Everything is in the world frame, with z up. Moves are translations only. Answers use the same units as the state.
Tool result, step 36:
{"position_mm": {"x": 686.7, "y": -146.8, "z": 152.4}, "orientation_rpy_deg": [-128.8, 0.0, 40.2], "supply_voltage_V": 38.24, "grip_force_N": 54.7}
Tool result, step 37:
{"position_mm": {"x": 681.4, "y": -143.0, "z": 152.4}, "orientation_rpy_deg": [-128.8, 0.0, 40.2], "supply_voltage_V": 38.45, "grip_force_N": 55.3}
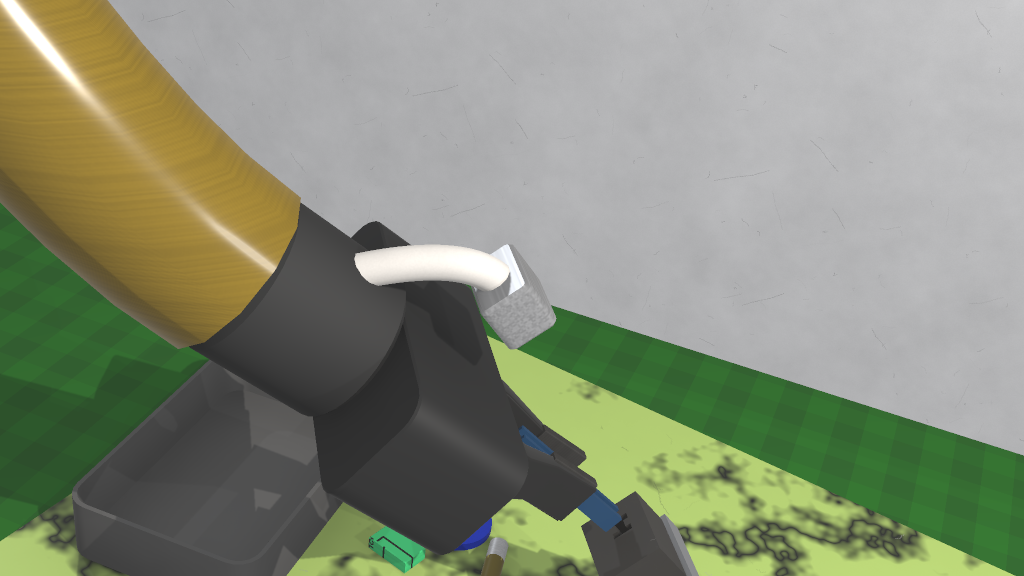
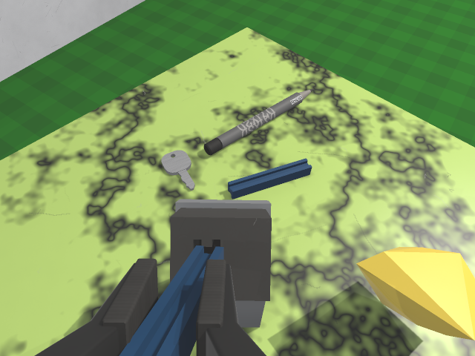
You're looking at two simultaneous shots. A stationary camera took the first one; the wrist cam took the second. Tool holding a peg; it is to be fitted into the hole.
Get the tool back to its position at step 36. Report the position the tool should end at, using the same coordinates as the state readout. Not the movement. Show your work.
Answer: Now at {"x": 681.4, "y": -143.0, "z": 152.4}
Move by {"x": 5.3, "y": -3.8, "z": 0.0}
x: 681.4 + 5.3 = 686.7
y: -143.0 - 3.8 = -146.8
z: 152.4 + 0.0 = 152.4
So: {"x": 686.7, "y": -146.8, "z": 152.4}
